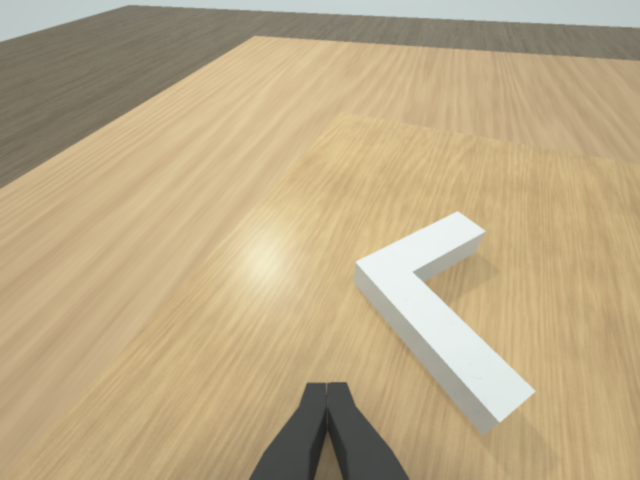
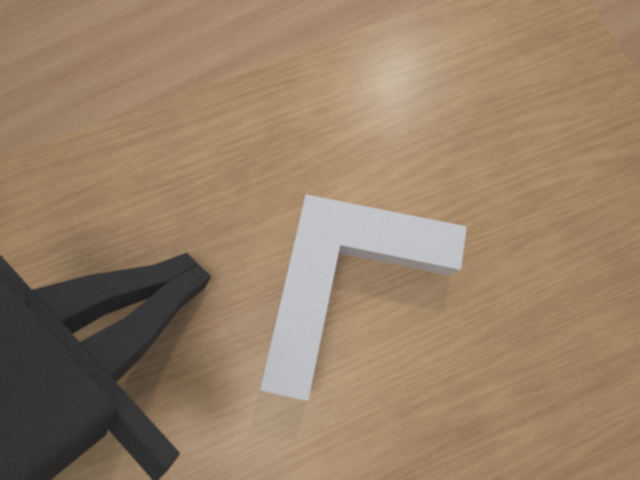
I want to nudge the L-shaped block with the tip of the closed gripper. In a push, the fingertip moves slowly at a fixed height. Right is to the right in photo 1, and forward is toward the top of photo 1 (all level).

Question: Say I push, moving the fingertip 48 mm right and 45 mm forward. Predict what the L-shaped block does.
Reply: It slides along with almost no turn.

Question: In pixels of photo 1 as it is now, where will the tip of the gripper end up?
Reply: (419, 300)
